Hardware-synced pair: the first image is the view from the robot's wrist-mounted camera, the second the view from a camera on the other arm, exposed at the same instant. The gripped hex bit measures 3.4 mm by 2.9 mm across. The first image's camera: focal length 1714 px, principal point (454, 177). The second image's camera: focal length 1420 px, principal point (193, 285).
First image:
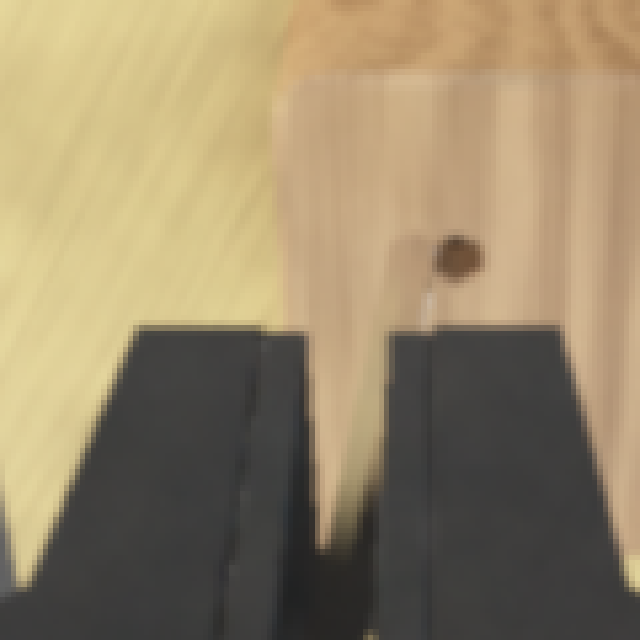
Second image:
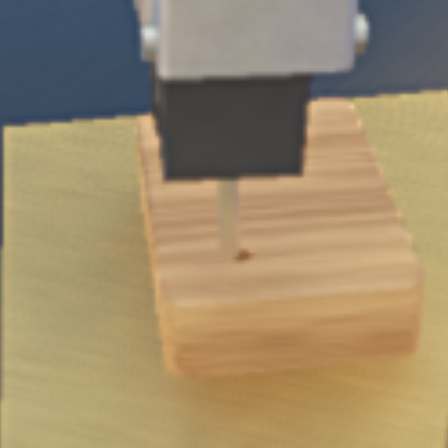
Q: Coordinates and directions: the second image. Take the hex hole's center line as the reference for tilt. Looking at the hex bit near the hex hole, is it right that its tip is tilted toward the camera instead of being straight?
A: No

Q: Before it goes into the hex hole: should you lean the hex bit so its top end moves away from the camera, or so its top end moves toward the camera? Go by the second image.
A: away

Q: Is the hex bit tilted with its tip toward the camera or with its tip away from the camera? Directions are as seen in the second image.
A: It's tilted 5° with its tip away from the camera.

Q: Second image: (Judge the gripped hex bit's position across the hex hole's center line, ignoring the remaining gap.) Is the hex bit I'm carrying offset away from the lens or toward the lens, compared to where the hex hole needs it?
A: It's offset toward the lens.

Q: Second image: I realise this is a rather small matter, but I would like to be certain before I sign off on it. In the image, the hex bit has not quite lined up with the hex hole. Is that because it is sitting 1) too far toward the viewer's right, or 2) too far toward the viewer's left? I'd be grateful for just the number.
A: 2

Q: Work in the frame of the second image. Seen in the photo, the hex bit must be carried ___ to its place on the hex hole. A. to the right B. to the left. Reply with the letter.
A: A

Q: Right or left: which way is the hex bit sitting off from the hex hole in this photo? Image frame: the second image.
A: left
